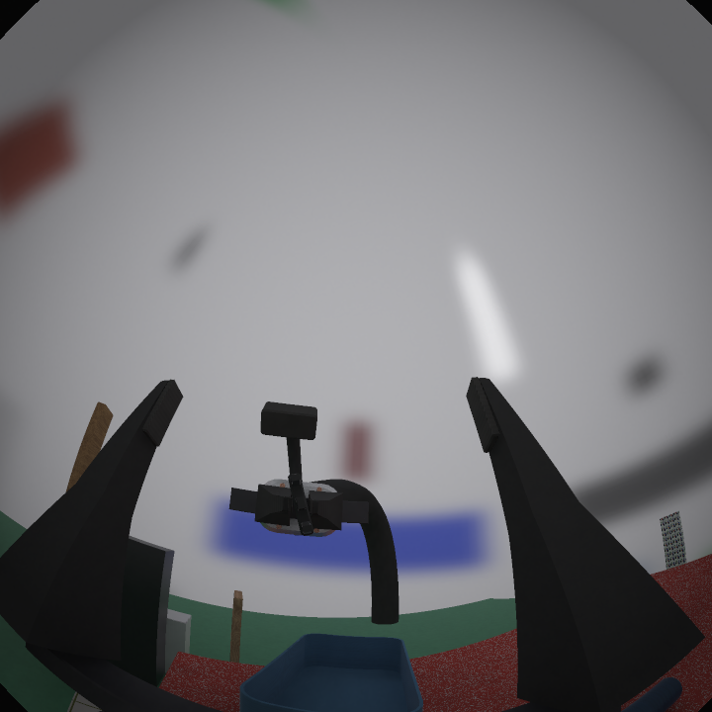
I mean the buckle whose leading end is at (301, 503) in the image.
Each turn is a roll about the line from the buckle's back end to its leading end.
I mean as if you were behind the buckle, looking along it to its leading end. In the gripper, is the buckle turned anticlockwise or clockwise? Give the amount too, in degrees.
clockwise, 17.1 deg

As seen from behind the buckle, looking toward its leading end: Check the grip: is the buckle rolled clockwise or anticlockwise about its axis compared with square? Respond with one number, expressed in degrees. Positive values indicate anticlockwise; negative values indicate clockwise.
-17.1

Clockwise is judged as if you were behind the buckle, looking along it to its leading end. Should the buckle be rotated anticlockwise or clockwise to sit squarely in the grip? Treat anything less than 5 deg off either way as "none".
anticlockwise
